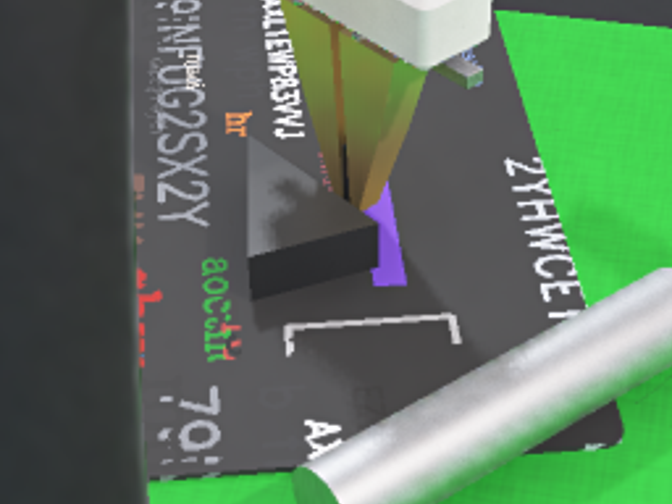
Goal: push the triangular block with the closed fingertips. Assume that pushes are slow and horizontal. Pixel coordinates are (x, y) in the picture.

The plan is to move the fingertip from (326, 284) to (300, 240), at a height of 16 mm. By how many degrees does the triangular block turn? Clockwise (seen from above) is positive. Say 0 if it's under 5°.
0
